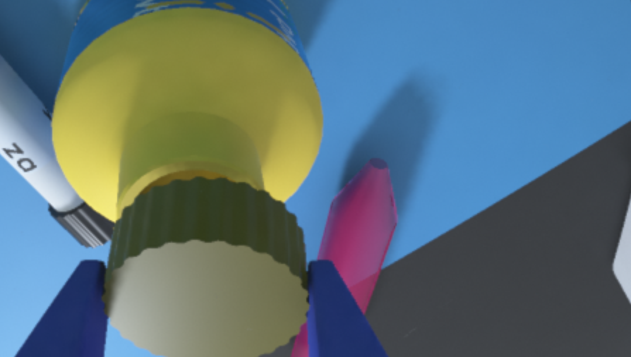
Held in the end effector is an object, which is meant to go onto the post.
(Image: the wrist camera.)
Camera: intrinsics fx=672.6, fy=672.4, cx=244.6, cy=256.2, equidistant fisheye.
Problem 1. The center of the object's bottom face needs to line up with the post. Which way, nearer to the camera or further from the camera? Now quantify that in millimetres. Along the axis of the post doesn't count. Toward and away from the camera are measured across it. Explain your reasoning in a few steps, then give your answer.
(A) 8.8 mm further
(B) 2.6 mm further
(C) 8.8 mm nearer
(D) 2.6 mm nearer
Leading end at (208, 247), post at (192, 218)
Gap along the axis ≈ 10.5 mm
Pushed straight on, it lands at (205, 207)
Its miss has a component of 10.1 px nearer to the camera
Scale that way ≈ 3.96 px/mm
Offset = 10.1 / 3.96 = 2.6 mm
Final answer: B
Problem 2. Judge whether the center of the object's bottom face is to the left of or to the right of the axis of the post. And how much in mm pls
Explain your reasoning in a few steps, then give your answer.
Leading end at (208, 247), post at (192, 218)
Gap along the axis ≈ 10.5 mm
Pushed straight on, it lands at (205, 207)
Its miss has a component of 13.4 px to the right
Scale that way ≈ 5.36 px/mm
Offset = 13.4 / 5.36 = 2.5 mm
Final answer: Right, 2.5 mm
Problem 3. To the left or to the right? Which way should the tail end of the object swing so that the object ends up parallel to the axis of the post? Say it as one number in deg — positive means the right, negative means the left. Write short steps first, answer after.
Leading end at (208, 247)
10 mm back along its center line: (206, 293)
If it were straight, that would be at (211, 291)
The difference has a component of 5.7 px to the left
At about 6.08 px/mm, that's 5.7 / 6.08 = 0.9 mm
Its tail end leans asin(0.9 / 10) = 5° that way, so its leading end points to the right
Final answer: 5
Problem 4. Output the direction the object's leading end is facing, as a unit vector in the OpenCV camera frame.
[0.00, -0.76, 0.65]
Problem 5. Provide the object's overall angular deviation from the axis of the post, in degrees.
6 degrees
